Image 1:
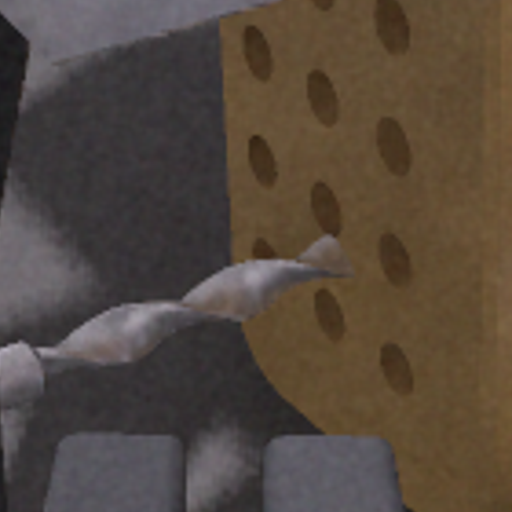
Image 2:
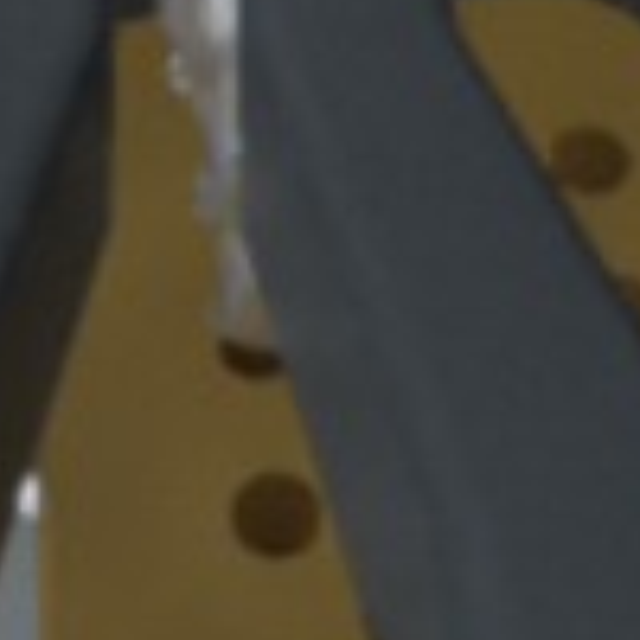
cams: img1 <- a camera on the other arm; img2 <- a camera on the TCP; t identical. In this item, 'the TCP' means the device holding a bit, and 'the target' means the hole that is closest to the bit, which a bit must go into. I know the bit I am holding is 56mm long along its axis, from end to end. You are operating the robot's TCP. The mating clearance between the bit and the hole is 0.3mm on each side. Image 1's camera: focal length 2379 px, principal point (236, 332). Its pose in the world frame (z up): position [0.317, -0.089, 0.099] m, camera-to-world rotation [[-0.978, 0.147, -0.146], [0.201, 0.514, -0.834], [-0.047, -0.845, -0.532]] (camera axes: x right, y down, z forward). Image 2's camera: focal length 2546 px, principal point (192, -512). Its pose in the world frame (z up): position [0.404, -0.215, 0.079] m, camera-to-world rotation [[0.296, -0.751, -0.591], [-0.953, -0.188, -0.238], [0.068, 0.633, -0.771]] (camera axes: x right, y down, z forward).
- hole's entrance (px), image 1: (395, 261)
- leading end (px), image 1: (340, 256)
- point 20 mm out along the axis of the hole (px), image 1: (200, 329)
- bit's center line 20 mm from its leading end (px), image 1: (145, 327)
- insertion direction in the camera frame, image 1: [0.86, -0.30, 0.41]
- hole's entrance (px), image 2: (258, 340)
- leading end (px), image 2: (246, 329)
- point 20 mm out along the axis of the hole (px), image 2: (255, 147)
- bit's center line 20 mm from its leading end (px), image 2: (221, 134)
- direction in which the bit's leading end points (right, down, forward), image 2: [0.08, 0.75, 0.65]
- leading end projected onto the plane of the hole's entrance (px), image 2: (248, 386)
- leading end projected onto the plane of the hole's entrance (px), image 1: (400, 235)
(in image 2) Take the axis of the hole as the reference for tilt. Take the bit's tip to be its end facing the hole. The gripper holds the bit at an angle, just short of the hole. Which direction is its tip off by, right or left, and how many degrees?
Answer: Right, 3 degrees
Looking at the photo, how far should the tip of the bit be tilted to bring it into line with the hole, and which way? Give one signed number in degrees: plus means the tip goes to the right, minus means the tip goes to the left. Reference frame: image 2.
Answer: -3°
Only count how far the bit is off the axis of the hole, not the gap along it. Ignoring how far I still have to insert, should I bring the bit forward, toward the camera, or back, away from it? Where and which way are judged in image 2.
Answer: I should bring it back.
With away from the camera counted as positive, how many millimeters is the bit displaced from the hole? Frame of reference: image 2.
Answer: -3.1 mm
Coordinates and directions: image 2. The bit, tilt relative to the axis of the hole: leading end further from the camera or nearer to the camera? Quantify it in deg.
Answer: 1° further
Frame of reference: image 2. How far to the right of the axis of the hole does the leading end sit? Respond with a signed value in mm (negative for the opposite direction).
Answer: -0.7
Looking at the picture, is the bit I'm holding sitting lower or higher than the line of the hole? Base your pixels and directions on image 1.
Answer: higher
